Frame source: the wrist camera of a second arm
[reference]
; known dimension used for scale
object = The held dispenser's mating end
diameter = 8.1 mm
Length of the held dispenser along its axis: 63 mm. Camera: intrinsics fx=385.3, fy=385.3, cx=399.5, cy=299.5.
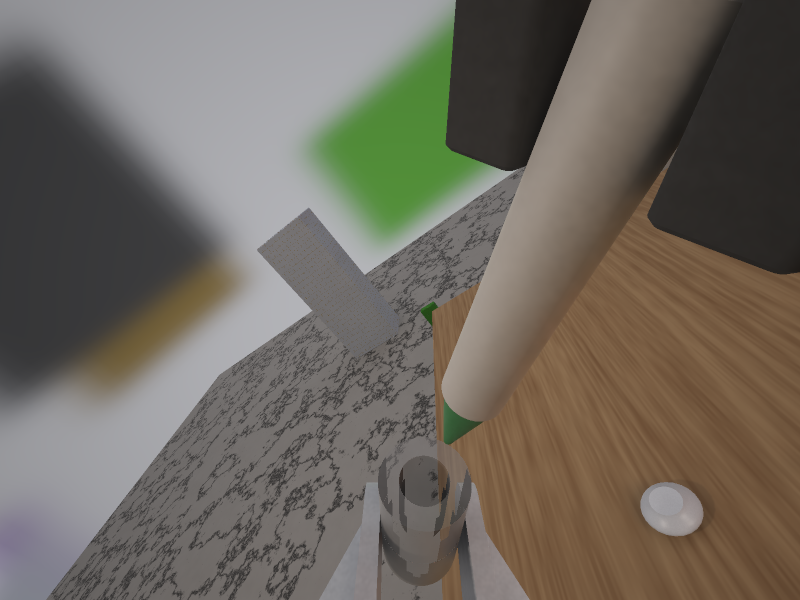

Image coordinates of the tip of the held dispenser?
(447, 440)

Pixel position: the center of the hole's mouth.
(424, 480)

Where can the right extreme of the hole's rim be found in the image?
(450, 484)

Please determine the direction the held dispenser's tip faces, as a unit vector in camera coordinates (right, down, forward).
[-0.13, 0.69, 0.71]

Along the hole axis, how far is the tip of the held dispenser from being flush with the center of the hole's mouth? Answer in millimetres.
9.2 mm

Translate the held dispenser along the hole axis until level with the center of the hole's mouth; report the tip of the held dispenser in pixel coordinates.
(443, 466)

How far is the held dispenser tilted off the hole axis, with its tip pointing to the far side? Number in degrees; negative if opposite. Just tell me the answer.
5

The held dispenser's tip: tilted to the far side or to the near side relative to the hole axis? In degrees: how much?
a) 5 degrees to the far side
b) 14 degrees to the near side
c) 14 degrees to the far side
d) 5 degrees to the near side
a

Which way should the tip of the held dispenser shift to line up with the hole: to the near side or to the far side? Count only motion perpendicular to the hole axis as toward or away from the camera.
Near side

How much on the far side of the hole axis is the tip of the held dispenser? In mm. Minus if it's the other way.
3.2

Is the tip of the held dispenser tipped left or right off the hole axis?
Left

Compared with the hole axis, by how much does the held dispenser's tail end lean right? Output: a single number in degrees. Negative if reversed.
9

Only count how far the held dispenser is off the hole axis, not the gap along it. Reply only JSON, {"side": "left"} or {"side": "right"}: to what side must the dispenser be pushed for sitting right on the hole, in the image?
{"side": "left"}
